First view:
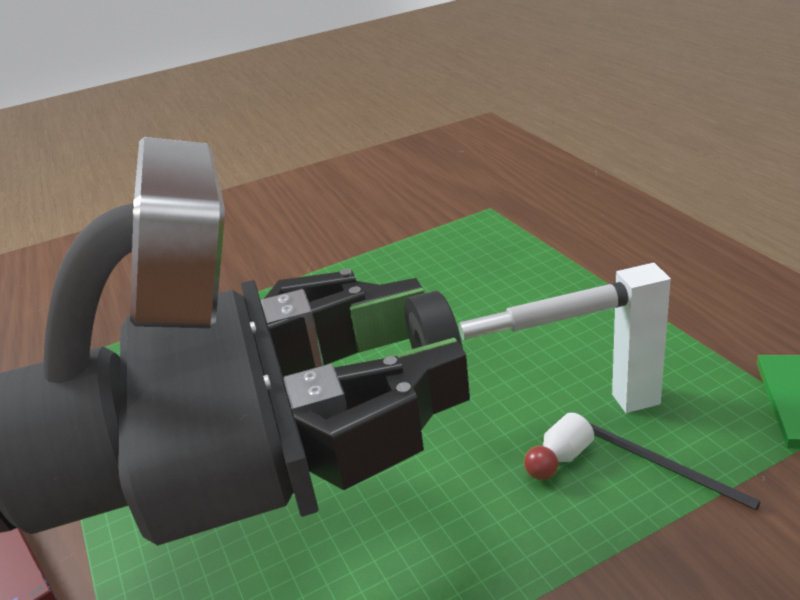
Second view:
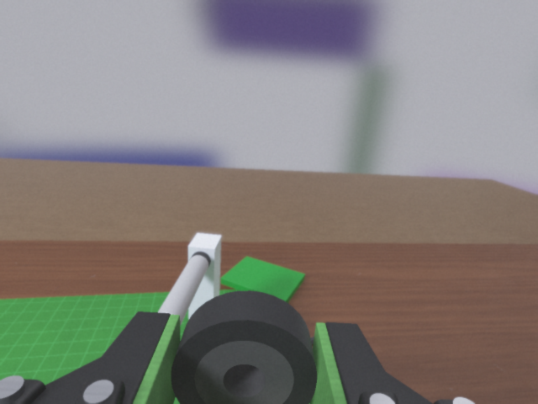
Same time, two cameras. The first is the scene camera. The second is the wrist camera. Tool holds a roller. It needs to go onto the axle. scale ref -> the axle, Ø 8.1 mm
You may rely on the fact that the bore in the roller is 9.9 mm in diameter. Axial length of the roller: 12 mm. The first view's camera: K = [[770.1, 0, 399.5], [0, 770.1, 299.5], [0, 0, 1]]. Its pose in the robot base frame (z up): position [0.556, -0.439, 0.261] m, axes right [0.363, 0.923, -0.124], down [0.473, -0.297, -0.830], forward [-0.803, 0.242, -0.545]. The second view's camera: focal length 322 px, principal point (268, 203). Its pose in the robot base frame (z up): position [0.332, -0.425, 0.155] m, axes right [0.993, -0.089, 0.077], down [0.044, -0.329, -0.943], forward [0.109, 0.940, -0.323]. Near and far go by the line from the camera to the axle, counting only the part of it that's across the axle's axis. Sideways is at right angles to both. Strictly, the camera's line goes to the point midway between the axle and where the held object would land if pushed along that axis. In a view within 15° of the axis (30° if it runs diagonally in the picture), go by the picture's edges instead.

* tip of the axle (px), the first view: (461, 331)
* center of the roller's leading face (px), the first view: (448, 333)
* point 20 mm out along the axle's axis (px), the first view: (416, 342)
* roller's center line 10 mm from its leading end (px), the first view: (423, 340)
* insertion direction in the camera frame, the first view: [0.97, -0.22, 0.12]
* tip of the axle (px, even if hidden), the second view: (142, 367)
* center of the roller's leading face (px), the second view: (246, 343)
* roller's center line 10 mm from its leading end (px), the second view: (244, 374)
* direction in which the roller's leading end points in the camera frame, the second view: [-0.01, -0.32, 0.95]
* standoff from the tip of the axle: 13.2 mm
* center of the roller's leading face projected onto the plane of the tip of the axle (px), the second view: (252, 312)
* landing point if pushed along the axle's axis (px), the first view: (482, 325)
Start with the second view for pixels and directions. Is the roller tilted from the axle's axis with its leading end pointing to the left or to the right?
left
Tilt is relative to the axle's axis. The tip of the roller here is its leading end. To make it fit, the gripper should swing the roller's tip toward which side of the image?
Right
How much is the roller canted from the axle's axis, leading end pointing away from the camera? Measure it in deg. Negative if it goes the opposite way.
2
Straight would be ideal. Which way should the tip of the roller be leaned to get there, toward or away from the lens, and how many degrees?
Toward the lens, 2°
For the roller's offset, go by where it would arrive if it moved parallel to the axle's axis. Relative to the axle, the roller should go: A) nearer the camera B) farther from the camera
B
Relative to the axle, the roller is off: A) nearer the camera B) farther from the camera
A
